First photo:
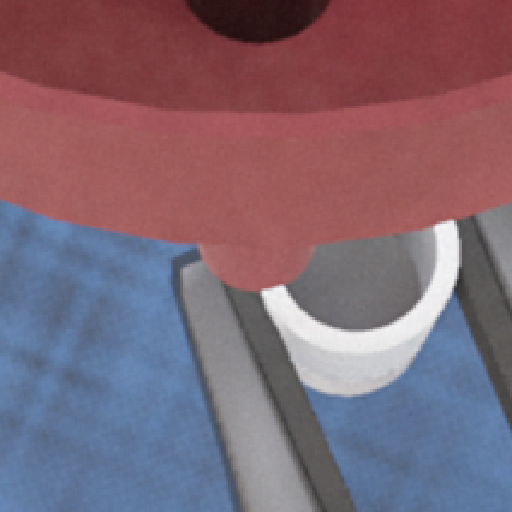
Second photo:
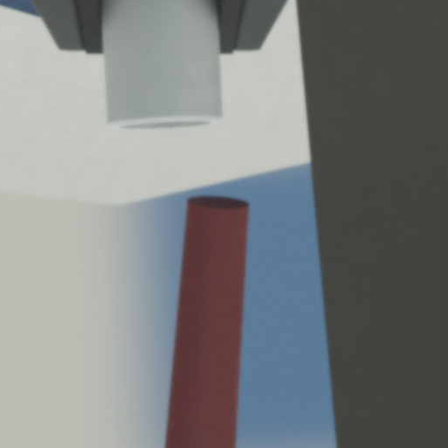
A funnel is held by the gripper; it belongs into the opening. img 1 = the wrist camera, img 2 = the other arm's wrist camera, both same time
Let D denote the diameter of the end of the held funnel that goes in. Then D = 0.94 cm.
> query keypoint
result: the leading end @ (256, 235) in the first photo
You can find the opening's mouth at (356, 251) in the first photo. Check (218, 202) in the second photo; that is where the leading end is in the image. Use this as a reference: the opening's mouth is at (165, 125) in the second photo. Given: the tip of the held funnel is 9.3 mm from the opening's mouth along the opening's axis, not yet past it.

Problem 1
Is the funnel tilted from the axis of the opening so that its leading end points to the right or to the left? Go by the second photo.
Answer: right
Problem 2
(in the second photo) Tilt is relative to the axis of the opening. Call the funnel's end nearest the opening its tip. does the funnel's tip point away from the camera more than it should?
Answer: no
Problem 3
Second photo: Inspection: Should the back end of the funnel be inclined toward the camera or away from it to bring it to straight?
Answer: The back end should be inclined 11° toward the camera.
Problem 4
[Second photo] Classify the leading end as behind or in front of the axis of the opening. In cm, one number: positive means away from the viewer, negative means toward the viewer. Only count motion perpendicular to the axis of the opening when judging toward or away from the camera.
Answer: 0.28
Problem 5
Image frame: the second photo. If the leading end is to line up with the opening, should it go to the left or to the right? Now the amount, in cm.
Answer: 0.58 cm left
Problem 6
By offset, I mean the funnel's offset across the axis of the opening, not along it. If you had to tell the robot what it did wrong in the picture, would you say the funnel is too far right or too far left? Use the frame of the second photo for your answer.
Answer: I'd say it's too far right.
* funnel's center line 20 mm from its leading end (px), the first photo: (257, 114)
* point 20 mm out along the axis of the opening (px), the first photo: (363, 211)
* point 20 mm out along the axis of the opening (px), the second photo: (173, 295)
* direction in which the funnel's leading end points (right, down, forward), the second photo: [0.06, -0.98, -0.20]
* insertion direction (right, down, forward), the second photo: [-0.05, -1.00, -0.02]
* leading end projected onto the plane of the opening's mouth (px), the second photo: (214, 124)
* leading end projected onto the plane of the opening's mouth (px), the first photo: (259, 252)
